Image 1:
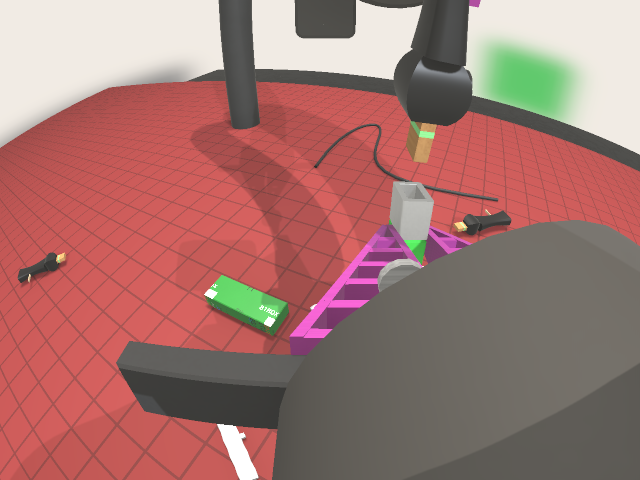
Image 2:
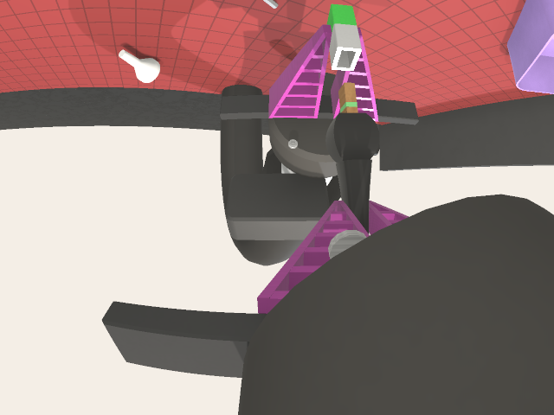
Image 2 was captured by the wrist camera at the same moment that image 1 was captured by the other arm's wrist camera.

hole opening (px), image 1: (412, 190)
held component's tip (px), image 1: (415, 154)
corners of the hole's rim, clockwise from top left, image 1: (400, 183), (416, 184), (426, 198), (408, 198)
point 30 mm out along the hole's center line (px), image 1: (423, 81)
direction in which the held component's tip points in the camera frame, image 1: [-0.05, 0.73, 0.68]
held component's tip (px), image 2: (346, 87)
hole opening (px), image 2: (346, 59)
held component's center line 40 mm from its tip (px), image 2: (354, 202)
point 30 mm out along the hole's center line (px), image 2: (354, 135)
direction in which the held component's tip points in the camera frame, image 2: [-0.06, -1.00, -0.08]
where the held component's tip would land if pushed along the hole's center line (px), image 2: (342, 62)
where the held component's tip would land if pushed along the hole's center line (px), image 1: (411, 193)
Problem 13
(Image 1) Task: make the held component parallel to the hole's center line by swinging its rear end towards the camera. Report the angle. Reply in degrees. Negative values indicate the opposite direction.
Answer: -10
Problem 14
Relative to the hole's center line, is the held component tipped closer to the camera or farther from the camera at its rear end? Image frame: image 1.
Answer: closer
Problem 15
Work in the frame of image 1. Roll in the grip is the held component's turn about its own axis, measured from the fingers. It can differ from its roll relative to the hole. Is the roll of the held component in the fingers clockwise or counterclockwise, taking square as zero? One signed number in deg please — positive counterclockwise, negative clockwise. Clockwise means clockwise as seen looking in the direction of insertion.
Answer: 0
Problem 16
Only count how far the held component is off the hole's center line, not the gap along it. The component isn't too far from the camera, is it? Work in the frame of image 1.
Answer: No, it isn't.
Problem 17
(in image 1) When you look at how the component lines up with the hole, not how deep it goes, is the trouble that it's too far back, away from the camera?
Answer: No
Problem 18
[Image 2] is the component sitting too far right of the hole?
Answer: no
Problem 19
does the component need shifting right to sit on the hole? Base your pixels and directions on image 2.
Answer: yes
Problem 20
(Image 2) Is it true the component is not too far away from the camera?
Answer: No
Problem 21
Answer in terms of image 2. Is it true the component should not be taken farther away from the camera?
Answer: Yes
